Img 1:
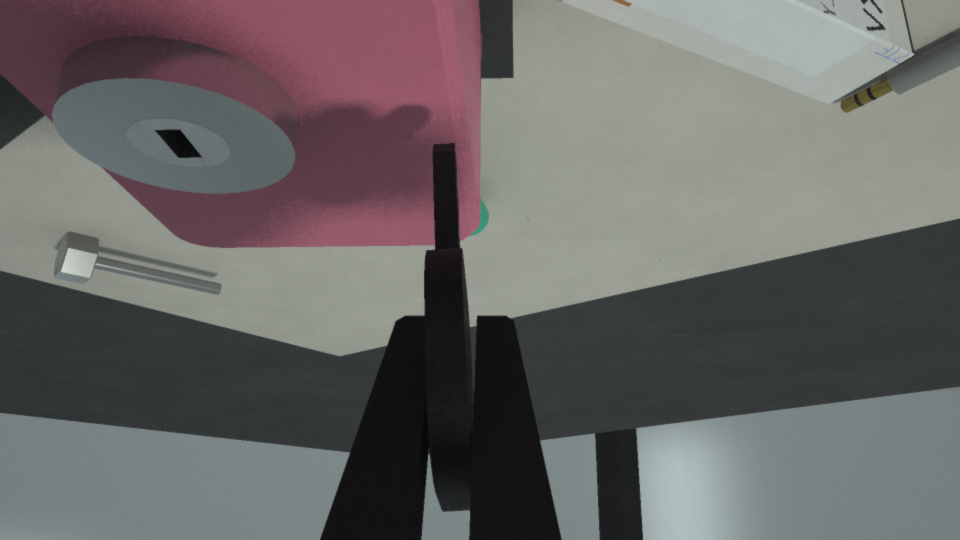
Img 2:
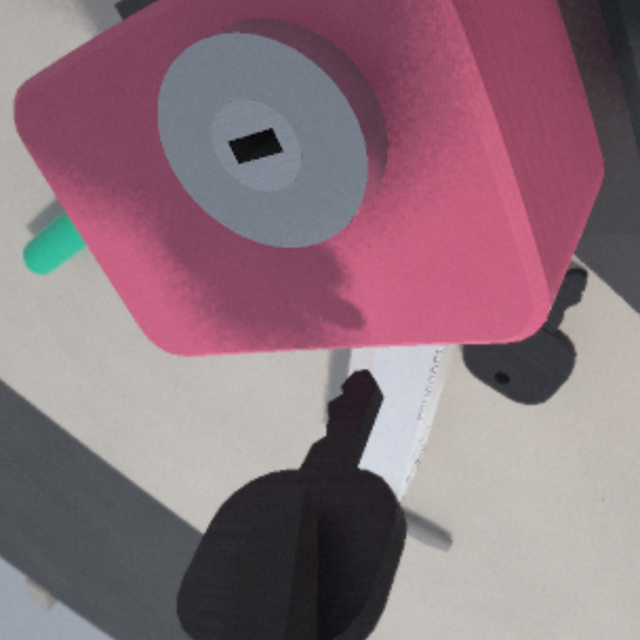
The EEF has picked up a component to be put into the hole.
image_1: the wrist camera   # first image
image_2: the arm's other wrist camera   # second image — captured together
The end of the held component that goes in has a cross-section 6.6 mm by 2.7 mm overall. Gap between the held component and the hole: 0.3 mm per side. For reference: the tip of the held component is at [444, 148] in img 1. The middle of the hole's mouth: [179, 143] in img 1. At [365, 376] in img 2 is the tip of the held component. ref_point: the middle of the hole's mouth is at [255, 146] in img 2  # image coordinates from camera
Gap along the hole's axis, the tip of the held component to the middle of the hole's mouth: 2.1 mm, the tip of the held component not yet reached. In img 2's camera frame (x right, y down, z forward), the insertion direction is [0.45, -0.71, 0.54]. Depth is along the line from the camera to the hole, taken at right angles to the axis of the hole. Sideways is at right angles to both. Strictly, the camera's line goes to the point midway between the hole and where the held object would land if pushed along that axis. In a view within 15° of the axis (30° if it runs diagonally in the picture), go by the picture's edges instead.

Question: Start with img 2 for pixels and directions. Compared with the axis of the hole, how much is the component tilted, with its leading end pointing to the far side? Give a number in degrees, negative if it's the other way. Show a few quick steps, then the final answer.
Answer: Leading end at [365, 376]
20 mm back along its center line: [319, 489]
If it were straight, that would be at [295, 481]
The difference has a component of 7.3 px to the near side
At about 4.42 px/mm, that's 7.3 / 4.42 = 1.7 mm
Its rear end leans asin(1.7 / 20) = 5° that way, so its leading end points to the far side
Answer: 5

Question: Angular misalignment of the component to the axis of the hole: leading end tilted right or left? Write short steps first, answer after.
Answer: Leading end at [365, 376]
20 mm back along its center line: [319, 489]
If it were straight, that would be at [295, 481]
The difference has a component of 20.9 px right
At about 8.07 px/mm, that's 20.9 / 8.07 = 2.6 mm
Its rear end leans asin(2.6 / 20) = 7° that way, so its leading end points left
Answer: left

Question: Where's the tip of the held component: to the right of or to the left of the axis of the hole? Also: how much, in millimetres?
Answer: right, 30.2 mm

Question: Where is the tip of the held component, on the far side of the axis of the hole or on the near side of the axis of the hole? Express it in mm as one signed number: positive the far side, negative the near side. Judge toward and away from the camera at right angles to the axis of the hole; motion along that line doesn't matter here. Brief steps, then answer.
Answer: Img 2: leading end at [365, 376], hole at [255, 146]
Img 1: leading end at [444, 148], hole at [179, 143]
Let g be the gap along the axis, d the offset away from img 2's camera, and s the offset to the right in img 2
s ≈ 30.2 mm
In img 2 it looks 8.2 mm out along the axis: 0.67 g + 0.72 d - 0.19 s = 8.2
In img 1 it looks 30.4 mm across the axis (right is positive): 0.86 d + 0.52 s = 30.4
Solving: g = 2.4 mm, d = 17.1 mm
Answer: 17.1

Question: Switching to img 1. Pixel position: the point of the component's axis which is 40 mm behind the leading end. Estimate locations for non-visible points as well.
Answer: [456, 468]

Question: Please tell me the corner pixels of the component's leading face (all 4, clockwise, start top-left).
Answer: [433, 144], [454, 142], [455, 152], [434, 154]

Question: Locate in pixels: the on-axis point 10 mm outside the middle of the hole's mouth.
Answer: [167, 214]

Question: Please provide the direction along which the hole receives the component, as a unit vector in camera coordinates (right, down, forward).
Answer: [0.01, -0.94, 0.35]

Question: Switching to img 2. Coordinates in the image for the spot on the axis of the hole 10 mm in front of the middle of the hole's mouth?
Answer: [208, 184]

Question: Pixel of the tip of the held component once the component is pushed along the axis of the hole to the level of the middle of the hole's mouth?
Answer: [371, 367]

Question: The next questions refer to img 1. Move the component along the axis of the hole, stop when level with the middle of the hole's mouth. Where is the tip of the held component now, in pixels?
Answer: [445, 133]
